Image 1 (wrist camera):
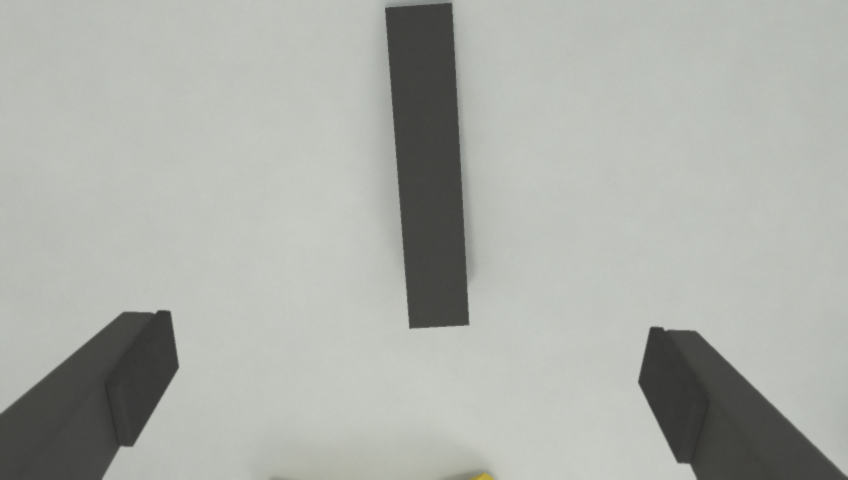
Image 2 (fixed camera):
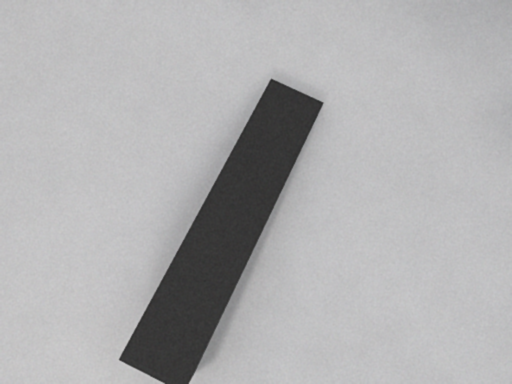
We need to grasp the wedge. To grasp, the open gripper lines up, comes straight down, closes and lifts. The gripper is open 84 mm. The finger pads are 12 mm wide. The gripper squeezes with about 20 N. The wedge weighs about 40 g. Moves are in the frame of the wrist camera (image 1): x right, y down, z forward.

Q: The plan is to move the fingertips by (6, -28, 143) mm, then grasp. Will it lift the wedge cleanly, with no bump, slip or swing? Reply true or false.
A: true

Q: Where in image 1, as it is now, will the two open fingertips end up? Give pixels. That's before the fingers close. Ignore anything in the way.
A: (328, 214) and (535, 221)

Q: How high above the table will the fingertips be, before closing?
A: 5 mm

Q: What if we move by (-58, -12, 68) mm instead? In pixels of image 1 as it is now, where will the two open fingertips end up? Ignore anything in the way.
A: (66, 260) and (359, 270)

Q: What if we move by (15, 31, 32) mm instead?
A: (297, 450) and (661, 461)

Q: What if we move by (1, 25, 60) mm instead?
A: (266, 395) and (572, 405)

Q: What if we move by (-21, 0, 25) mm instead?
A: (125, 320) and (507, 333)
